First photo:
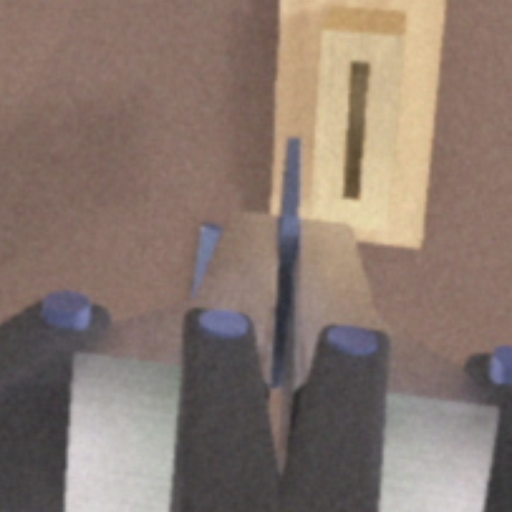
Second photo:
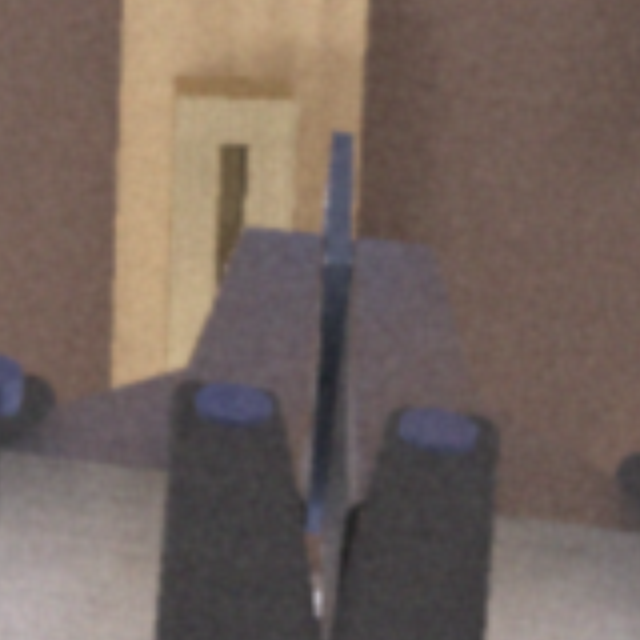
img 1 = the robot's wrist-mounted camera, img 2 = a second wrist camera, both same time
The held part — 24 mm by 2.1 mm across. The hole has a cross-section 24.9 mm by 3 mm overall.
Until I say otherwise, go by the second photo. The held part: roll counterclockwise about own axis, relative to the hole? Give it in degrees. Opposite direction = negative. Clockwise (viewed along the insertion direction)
-3
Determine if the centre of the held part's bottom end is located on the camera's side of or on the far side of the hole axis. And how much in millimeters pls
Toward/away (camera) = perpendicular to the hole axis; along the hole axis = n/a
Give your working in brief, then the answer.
The second photo: leading end at (330, 247), hole at (230, 257)
The first photo: leading end at (285, 210), hole at (355, 133)
Let g be the gap along the axis, d the offset away from the second photo's camera, and s the offset to the right in the second photo
s ≈ 10.2 mm
In the second photo it looks 0.8 mm out along the axis: 0.29 g + 0.95 d - 0.09 s = 0.8
In the first photo it looks 14.2 mm out along the axis: 0.4 g - 0.82 d + 0.41 s = 14.2
Solving: g = 17.7 mm, d = -3.6 mm
=> camera's side, 3.6 mm
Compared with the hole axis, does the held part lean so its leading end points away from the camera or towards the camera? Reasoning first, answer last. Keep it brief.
Leading end at (330, 247)
30 mm back along its center line: (323, 388)
If it were straight, that would be at (373, 351)
The difference has a component of 23.2 px away from the camera
At about 11.94 px/mm, that's 23.2 / 11.94 = 1.9 mm
Its tail end leans asin(1.9 / 30) = 4° that way, so its leading end points towards the camera
=> towards
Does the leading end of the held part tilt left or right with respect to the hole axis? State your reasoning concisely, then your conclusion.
Leading end at (330, 247)
30 mm back along its center line: (323, 388)
If it were straight, that would be at (373, 351)
The difference has a component of 58.2 px left
At about 12.46 px/mm, that's 58.2 / 12.46 = 4.7 mm
Its tail end leans asin(4.7 / 30) = 9° that way, so its leading end points right
=> right
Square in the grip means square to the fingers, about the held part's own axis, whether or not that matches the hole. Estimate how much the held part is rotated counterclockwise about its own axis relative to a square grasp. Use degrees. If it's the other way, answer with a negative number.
0
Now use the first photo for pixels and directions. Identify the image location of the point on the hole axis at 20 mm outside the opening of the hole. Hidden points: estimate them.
(342, 185)
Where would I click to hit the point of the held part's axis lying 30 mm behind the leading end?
(281, 297)
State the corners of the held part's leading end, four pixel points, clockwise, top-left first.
(286, 136), (300, 137), (284, 282), (271, 281)
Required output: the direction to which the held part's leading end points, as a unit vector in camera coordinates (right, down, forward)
[0.12, -0.24, 0.96]
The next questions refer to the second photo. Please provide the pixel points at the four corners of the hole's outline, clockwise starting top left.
(221, 144), (249, 145), (240, 368), (212, 367)
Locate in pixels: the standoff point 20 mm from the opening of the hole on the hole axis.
(242, 316)
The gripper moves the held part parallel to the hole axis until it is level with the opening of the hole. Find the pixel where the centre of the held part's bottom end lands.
(312, 201)
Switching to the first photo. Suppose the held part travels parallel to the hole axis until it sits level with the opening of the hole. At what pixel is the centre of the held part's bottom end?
(301, 162)
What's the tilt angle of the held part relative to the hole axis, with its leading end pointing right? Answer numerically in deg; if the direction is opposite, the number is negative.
-6
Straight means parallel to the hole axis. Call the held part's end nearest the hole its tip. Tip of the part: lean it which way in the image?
Right
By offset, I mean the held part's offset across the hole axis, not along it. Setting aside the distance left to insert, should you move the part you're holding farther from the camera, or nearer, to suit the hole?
Nearer
